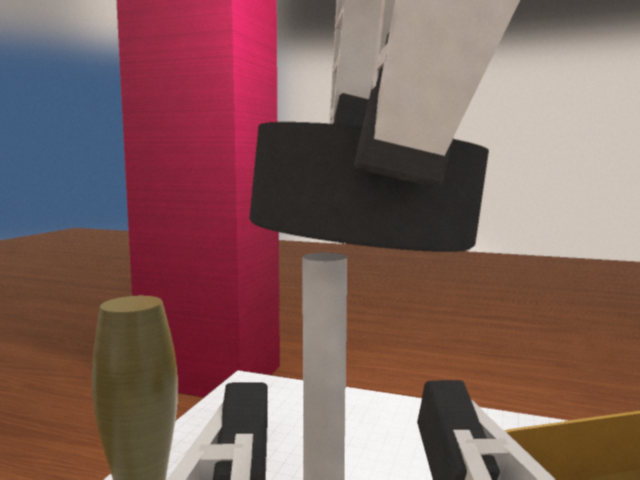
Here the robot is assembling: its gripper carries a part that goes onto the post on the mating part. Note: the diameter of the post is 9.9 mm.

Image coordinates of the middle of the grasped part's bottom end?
(360, 233)
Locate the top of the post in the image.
(324, 256)
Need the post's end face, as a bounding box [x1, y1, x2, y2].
[302, 252, 347, 261]
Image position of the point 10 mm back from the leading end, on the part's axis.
(365, 186)
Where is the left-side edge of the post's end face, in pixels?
(302, 256)
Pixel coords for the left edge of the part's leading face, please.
(250, 220)
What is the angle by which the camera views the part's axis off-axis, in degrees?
85°
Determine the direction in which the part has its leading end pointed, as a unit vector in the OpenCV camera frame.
[-0.11, 0.99, 0.10]
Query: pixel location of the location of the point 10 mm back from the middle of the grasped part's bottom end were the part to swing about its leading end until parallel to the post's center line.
(360, 186)
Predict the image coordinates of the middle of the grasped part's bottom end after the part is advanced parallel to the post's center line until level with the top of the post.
(359, 259)
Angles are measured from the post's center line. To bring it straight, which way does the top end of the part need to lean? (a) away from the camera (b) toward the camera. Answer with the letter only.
b
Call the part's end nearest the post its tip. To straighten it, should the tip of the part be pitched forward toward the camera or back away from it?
The tip should be pitched back away from the camera.
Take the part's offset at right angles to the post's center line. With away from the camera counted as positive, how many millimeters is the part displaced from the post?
-2.4 mm
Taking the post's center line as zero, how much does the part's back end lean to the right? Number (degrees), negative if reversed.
+6
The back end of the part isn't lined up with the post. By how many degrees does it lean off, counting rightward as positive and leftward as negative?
+6°
